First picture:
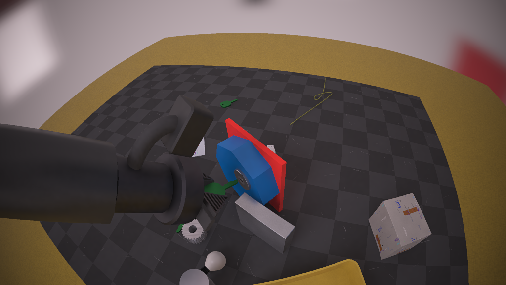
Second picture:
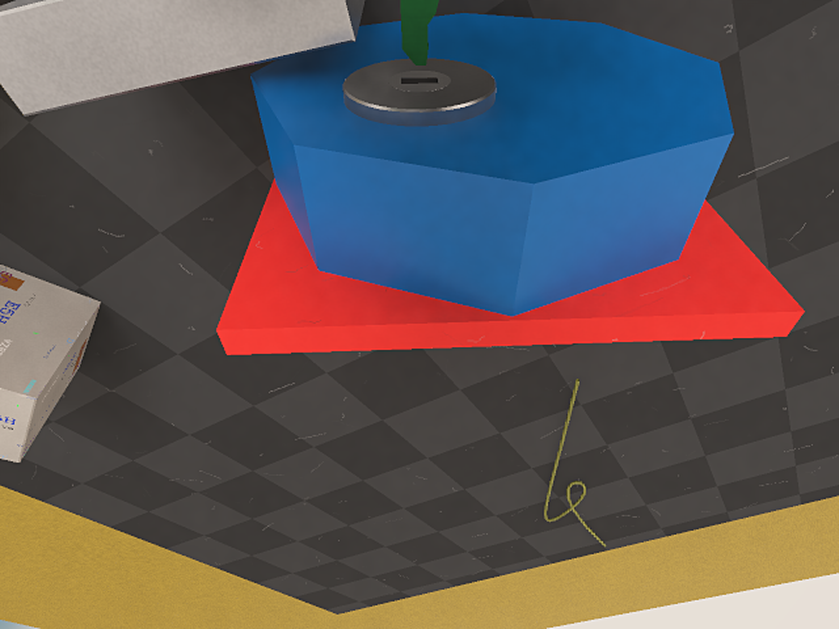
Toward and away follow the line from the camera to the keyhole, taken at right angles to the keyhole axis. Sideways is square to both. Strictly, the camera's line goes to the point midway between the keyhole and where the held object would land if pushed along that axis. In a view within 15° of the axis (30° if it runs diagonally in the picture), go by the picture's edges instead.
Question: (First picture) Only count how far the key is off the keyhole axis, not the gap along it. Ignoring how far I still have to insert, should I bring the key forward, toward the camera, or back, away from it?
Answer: I should bring it back.

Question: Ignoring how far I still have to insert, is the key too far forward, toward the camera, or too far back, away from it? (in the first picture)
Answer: It's too far forward.

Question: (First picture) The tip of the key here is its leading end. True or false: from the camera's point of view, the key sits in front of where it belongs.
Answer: True

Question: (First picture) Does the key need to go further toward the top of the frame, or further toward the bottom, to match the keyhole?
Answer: Further toward the bottom

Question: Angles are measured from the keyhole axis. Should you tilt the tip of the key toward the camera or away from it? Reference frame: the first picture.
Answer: toward

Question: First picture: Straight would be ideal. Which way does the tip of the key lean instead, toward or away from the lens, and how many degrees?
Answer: Away from the lens, 9°

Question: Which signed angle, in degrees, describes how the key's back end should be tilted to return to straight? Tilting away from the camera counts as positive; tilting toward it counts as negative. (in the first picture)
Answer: +9°

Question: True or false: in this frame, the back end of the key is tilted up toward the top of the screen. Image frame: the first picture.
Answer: True

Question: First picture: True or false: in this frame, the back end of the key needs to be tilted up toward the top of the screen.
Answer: False
